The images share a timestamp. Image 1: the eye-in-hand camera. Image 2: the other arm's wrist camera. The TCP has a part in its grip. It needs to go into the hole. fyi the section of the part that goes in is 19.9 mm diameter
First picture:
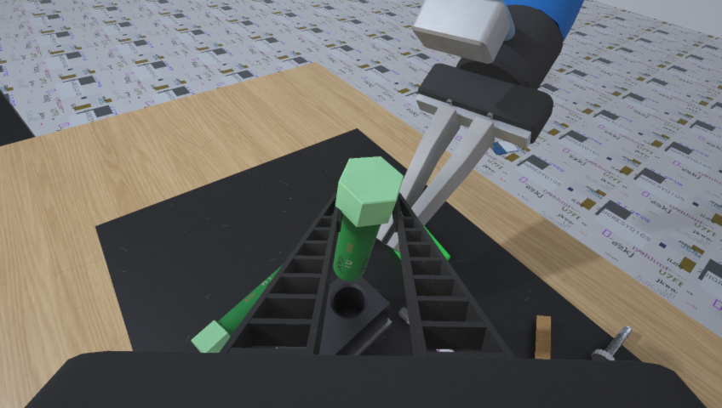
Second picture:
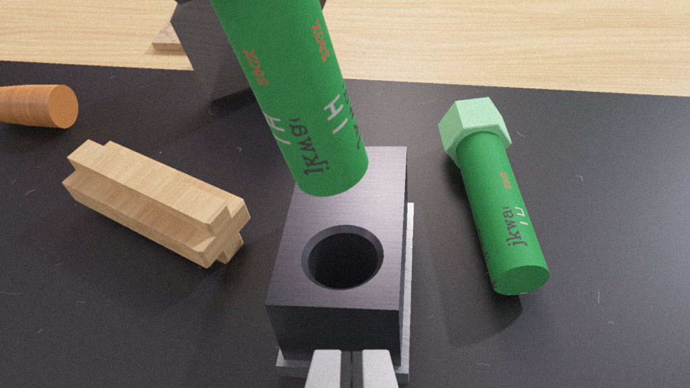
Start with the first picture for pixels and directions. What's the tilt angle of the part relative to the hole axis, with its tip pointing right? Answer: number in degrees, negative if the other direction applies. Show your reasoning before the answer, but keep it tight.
Tip at (349, 266)
50 mm back along its center line: (360, 222)
If it were straight, that would be at (345, 216)
The difference has a component of 14.2 px right
At about 1.97 px/mm, that's 14.2 / 1.97 = 7.2 mm
Its rear end leans asin(7.2 / 50) = 8° that way, so its tip points left
Answer: -8
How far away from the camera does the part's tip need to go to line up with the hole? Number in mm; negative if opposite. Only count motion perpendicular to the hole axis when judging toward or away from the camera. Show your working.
The first picture: tip at (349, 266), hole at (349, 300)
The second picture: tip at (331, 168), hole at (342, 255)
Let g be the gap along the axis, d the offset away from the first picture's camera, and s the offset to the right in the first picture
s ≈ 1.8 mm
In the first picture it looks 20.3 mm out along the axis: 0.42 g + 0.91 d - 0.01 s = 20.3
In the second picture it looks 23.0 mm out along the axis: 0.63 g - 0.61 d - 0.48 s = 23.0
Solving: g = 41.1 mm, d = 3.3 mm
Answer: -3.3
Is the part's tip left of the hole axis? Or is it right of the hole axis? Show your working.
Tip at (349, 266), hole at (349, 300)
Gap along the axis ≈ 41.1 mm
Pushed straight in, it lands at (351, 295)
Its miss has a component of 2.6 px right
Scale that way ≈ 1.41 px/mm
Offset = 2.6 / 1.41 = 1.8 mm
Answer: right
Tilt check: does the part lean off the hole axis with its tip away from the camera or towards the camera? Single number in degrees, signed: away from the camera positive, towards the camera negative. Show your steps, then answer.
Tip at (349, 266)
50 mm back along its center line: (360, 222)
If it were straight, that would be at (345, 216)
The difference has a component of 6.3 px towards the camera
At about 1.56 px/mm, that's 6.3 / 1.56 = 4.0 mm
Its rear end leans asin(4.0 / 50) = 5° that way, so its tip points away from the camera
Answer: +5
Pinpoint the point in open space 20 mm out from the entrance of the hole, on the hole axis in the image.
(347, 287)
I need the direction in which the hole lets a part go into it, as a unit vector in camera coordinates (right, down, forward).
[0.01, 0.65, 0.76]
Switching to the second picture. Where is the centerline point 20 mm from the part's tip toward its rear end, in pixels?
(308, 109)
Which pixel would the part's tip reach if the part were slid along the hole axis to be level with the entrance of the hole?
(346, 264)
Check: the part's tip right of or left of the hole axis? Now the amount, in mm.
0.7 mm right
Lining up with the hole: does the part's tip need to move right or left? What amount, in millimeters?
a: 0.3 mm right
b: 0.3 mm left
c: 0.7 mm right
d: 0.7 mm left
d
